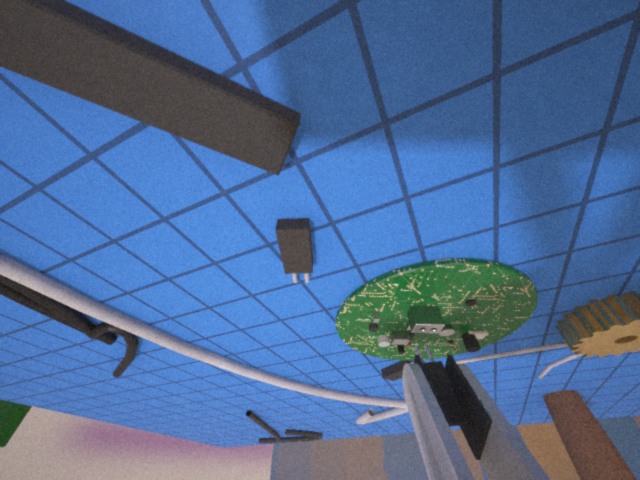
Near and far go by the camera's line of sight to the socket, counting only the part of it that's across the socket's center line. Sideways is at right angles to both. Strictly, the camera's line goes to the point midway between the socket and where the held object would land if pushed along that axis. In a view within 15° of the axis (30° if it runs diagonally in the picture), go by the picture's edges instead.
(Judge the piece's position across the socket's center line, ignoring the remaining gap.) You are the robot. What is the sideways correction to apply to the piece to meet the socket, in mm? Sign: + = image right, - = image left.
+5.1 mm
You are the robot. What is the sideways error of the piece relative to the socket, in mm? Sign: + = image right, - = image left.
-5.1 mm
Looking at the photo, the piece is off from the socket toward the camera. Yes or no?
No
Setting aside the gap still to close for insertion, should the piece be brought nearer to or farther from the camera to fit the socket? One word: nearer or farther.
nearer
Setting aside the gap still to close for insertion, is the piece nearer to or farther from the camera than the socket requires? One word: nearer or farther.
farther
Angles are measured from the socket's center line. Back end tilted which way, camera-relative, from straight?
Away from the camera.
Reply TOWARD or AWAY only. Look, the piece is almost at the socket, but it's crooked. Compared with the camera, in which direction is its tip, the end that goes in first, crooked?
TOWARD
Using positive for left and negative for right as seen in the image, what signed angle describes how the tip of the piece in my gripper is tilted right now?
5°
